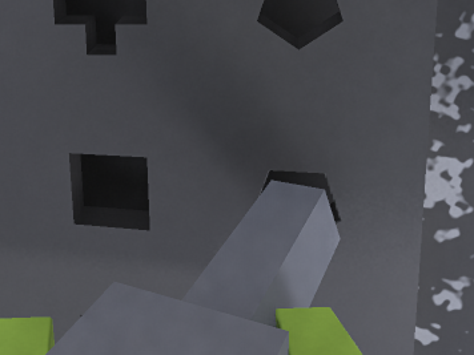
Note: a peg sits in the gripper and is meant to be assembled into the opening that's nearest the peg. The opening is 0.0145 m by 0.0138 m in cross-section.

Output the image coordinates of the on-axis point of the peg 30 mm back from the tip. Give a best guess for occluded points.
(238,314)
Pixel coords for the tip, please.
(297,216)
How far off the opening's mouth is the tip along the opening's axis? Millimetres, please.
6 mm
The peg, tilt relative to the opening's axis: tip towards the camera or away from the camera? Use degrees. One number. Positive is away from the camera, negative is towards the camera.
2
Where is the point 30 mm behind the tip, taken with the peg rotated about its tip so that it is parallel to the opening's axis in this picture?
(303,332)
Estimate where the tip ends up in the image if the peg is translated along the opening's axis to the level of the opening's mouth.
(296,199)
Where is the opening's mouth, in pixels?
(296,204)
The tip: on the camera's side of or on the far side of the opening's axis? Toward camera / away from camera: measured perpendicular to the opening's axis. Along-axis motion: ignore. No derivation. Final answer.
camera's side
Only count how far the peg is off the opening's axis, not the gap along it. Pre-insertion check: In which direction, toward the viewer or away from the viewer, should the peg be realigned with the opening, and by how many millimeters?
Away from the viewer, 1 mm
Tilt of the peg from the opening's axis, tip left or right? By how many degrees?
right, 15°
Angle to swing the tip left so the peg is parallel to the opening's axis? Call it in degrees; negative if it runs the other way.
15
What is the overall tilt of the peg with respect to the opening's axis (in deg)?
16°
